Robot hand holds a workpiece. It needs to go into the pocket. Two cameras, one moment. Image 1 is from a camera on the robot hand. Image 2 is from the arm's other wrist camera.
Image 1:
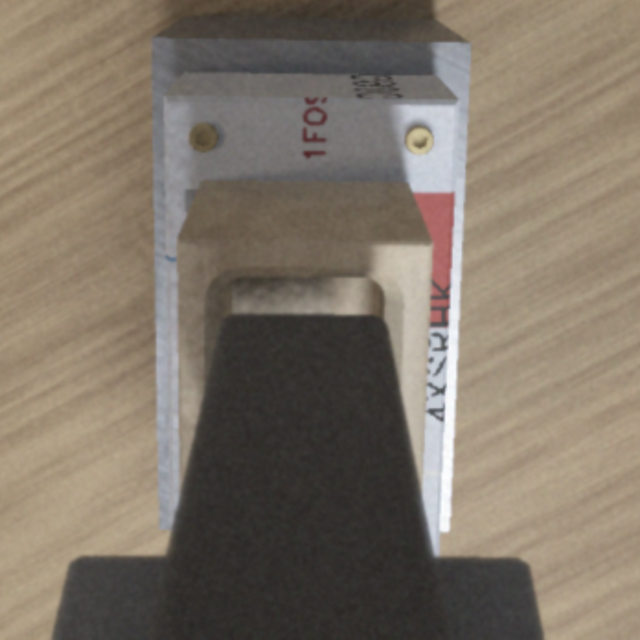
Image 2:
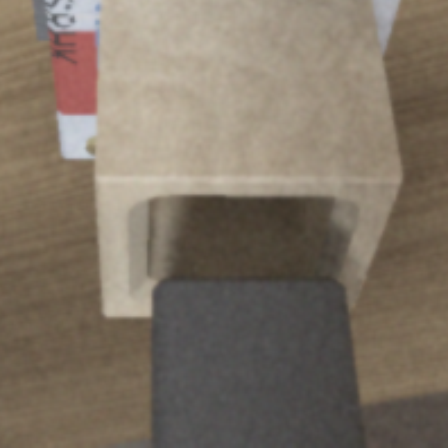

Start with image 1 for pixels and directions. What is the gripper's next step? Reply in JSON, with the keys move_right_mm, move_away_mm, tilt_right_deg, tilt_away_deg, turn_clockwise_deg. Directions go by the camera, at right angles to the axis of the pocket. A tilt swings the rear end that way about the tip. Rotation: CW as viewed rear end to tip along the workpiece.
{"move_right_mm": 0.0, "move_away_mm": -0.1, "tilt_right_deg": 0, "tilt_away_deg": 0, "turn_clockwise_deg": 0}
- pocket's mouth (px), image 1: [303, 387]
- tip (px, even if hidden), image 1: [302, 418]
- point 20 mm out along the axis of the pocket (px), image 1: [302, 496]
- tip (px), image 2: [241, 320]
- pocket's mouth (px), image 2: [237, 256]
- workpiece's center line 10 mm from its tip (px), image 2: [248, 433]
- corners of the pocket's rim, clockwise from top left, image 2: [148, 204], [342, 204], [313, 301], [147, 301]
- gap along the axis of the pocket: 6.3 mm
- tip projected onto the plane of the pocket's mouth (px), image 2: [237, 256]
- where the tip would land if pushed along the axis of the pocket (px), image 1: [302, 388]
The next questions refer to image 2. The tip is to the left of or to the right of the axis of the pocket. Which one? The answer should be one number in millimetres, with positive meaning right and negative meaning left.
0.0
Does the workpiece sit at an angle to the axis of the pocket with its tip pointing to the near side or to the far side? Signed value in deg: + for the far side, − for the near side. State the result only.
-0.2
